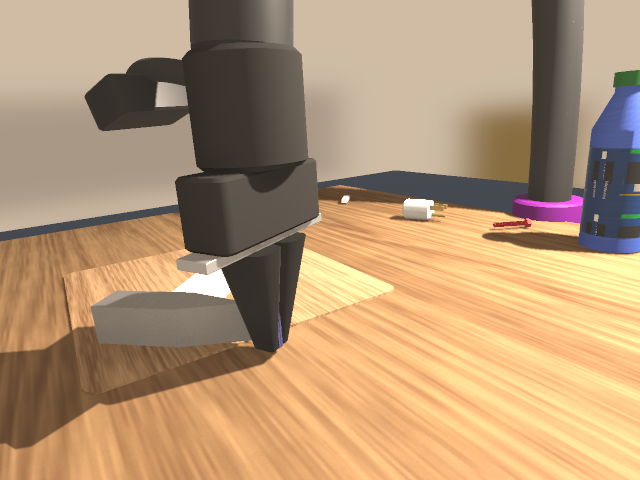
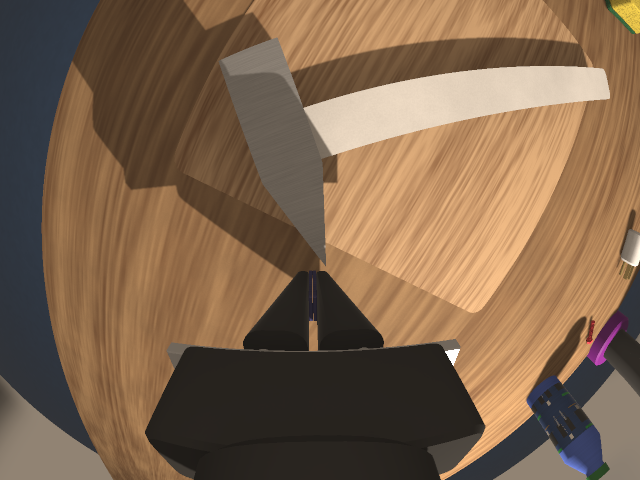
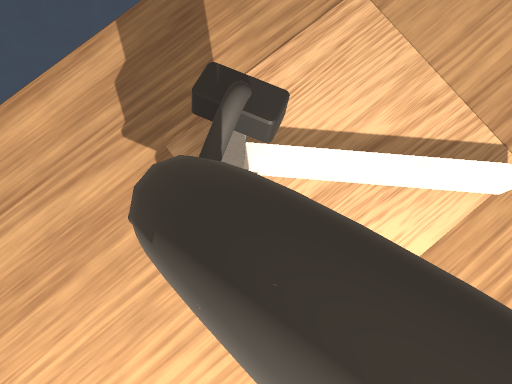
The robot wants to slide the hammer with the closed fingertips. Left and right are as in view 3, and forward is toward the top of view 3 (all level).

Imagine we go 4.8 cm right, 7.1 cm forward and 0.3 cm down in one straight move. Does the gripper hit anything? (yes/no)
yes
